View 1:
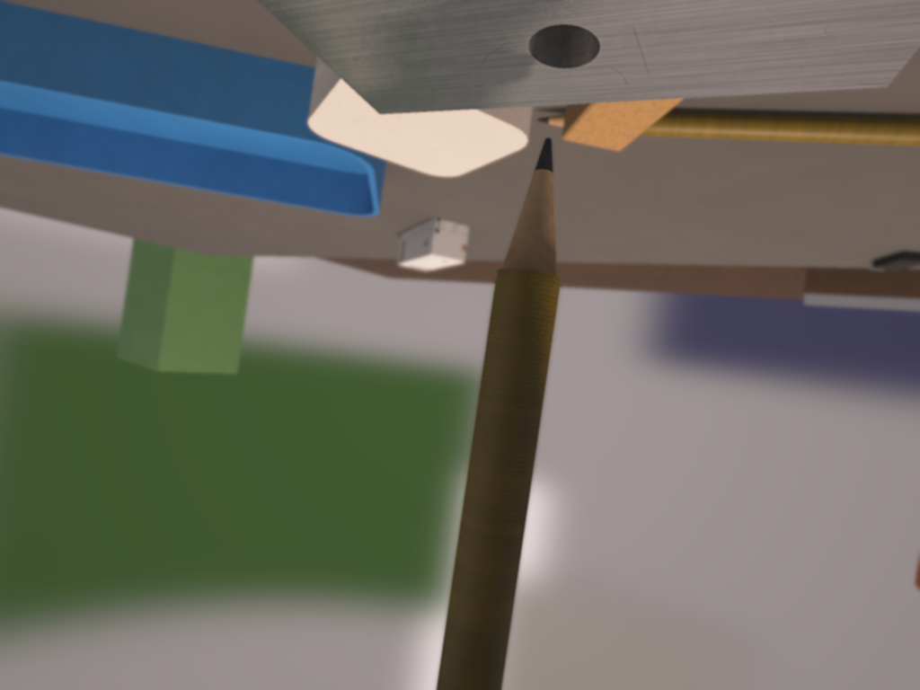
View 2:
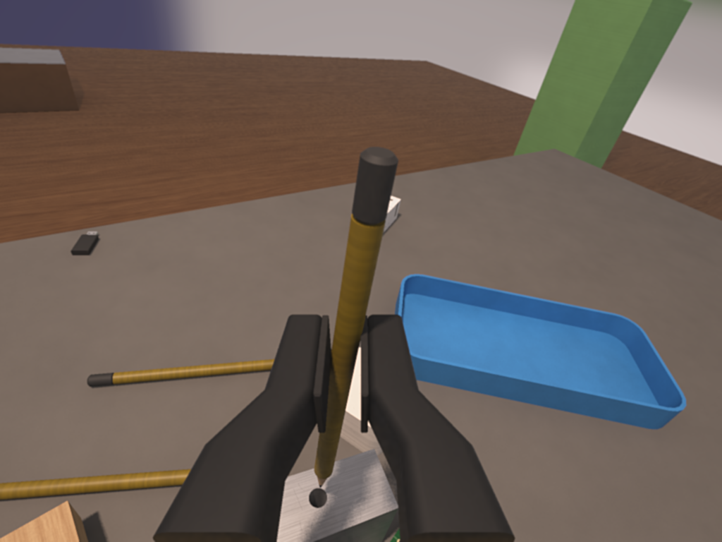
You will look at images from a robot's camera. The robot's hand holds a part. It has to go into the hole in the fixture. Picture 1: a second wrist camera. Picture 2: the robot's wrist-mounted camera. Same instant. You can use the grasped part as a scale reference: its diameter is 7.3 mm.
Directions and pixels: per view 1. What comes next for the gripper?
It's lined up and straight, so guide it straight in.
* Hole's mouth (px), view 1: [563, 47]
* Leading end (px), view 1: [548, 139]
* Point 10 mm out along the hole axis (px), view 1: [551, 136]
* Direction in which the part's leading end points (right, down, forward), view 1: [0.14, -0.99, 0.00]
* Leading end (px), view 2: [320, 486]
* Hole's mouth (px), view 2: [318, 497]
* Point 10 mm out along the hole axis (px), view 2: [319, 487]
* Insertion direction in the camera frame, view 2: [-0.14, 0.78, 0.61]
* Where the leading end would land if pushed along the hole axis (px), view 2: [318, 497]
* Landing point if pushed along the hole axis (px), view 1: [561, 48]
